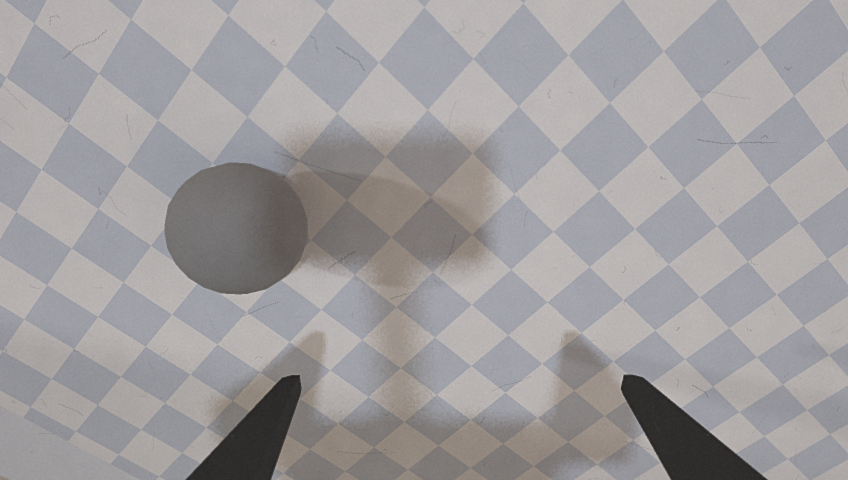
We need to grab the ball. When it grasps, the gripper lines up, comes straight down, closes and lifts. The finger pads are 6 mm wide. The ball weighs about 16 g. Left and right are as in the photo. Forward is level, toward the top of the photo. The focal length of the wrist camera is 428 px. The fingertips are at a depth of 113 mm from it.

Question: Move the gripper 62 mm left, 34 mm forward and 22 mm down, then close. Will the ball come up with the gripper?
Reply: Yes

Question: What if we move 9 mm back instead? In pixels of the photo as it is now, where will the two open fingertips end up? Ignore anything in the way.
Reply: [304, 409] and [616, 409]

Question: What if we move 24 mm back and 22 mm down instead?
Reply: [326, 393] and [581, 393]

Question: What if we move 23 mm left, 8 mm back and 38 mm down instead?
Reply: [266, 327] and [507, 327]

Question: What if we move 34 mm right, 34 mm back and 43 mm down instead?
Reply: [427, 375] and [647, 374]
